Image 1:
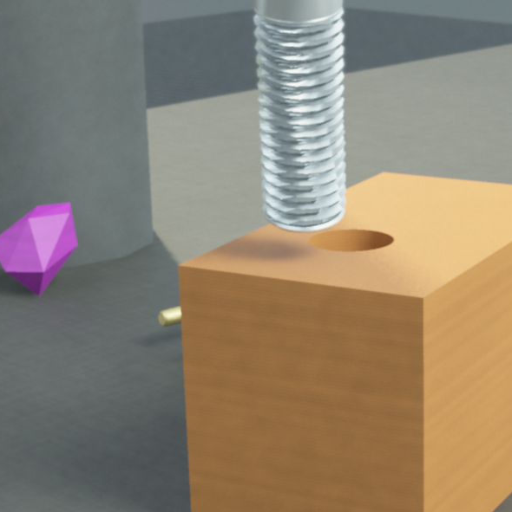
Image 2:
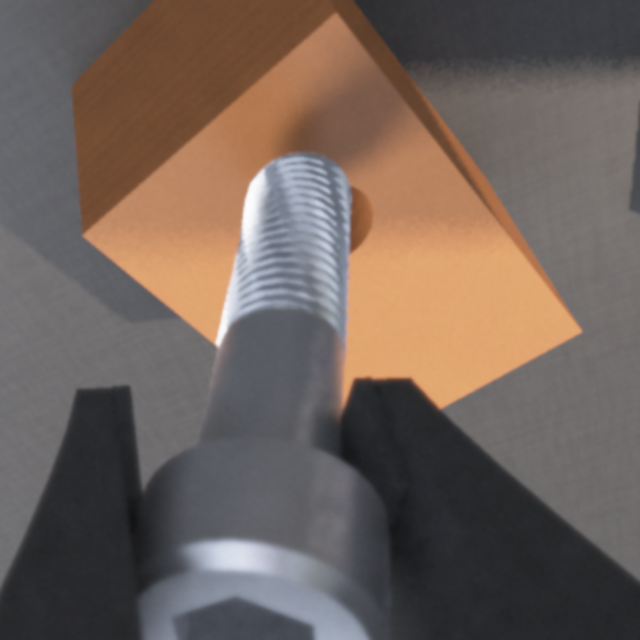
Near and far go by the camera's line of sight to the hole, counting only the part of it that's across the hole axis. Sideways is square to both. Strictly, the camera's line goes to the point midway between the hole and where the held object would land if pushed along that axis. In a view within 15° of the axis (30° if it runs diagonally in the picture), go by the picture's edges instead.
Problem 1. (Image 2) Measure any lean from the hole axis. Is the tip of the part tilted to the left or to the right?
The tip is tilted to the right.
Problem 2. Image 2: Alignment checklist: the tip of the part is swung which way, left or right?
right
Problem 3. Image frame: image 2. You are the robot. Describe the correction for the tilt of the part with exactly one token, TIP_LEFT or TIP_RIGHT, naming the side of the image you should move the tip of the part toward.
TIP_LEFT
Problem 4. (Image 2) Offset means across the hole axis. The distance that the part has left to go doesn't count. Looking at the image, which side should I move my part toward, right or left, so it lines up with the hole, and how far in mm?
Right, 1.7 mm
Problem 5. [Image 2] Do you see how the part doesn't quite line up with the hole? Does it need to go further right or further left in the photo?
It needs to go further right.
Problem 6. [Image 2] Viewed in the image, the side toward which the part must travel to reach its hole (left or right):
Right
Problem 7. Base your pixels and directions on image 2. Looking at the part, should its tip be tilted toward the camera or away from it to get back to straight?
toward
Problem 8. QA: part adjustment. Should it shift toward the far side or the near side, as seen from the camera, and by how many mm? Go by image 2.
Far side, 14.1 mm
